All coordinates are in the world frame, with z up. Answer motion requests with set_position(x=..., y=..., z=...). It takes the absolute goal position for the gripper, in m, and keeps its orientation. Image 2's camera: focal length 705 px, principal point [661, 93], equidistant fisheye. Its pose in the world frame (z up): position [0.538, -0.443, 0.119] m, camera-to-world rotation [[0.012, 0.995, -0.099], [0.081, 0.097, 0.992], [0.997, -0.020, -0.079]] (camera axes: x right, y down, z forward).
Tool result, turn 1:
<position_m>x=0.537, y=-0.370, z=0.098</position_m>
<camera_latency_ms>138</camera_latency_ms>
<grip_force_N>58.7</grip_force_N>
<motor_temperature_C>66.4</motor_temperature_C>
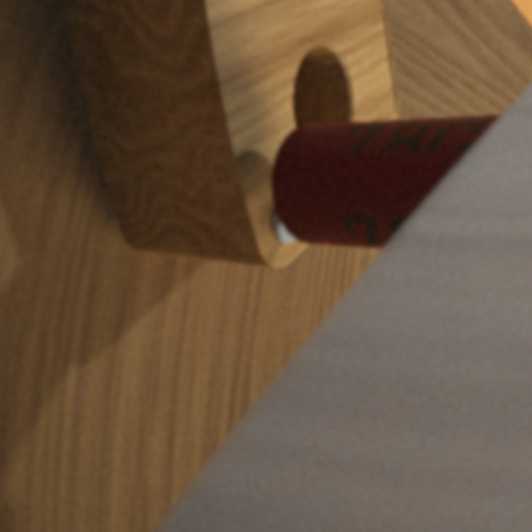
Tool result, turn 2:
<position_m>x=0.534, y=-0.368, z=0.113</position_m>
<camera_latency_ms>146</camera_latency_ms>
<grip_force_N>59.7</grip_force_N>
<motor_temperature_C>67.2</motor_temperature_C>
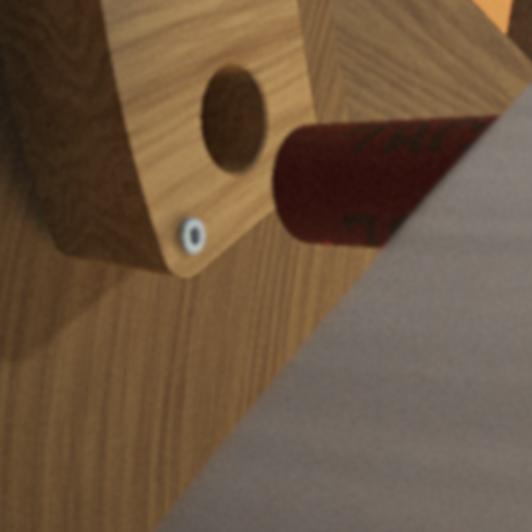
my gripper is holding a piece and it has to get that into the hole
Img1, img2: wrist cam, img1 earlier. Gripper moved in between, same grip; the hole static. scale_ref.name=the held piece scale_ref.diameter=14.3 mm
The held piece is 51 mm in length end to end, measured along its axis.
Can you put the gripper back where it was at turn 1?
set_position(x=0.537, y=-0.370, z=0.098)

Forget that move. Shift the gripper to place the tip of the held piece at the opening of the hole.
set_position(x=0.525, y=-0.357, z=0.092)

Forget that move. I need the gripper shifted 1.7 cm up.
set_position(x=0.534, y=-0.368, z=0.130)

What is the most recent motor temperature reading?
67.2 C
